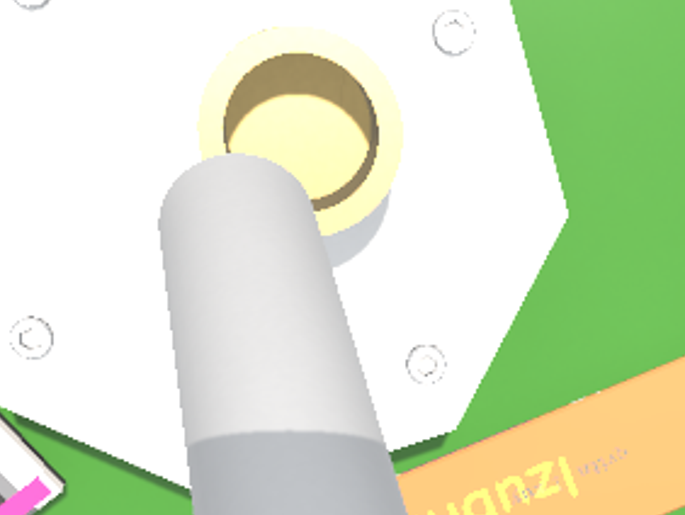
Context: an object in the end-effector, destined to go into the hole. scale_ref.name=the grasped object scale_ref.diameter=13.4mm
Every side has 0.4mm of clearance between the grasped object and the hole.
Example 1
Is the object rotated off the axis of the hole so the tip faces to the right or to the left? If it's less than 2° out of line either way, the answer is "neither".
Left

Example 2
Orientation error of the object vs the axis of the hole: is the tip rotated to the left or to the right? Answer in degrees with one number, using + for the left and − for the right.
+4.9

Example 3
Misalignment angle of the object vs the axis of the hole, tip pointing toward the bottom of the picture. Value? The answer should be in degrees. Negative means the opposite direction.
-18.9

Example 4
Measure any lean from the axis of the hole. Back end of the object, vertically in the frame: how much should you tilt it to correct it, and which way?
18.9°, up

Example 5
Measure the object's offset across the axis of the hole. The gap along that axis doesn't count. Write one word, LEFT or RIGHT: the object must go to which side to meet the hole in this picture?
RIGHT

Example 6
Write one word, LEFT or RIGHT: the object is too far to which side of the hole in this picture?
LEFT

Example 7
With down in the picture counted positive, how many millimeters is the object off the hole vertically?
6.9 mm

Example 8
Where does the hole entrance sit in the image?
(301, 133)

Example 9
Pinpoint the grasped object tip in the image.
(237, 226)

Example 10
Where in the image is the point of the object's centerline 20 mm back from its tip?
(263, 345)

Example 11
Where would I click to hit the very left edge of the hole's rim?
(223, 134)

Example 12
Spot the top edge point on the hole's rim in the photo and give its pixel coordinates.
(297, 52)

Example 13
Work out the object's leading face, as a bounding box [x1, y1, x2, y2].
[158, 153, 315, 295]

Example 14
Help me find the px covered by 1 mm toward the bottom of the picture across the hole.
11.3

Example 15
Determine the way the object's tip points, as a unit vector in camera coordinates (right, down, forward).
[-0.25, -0.62, 0.75]

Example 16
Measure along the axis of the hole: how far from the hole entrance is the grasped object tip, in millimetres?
Unclear from nearly end-on: probably 4 to 20 mm. A look from the side would help.

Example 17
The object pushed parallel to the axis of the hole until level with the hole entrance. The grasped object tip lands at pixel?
(239, 211)

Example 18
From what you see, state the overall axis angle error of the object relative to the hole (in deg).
19.6
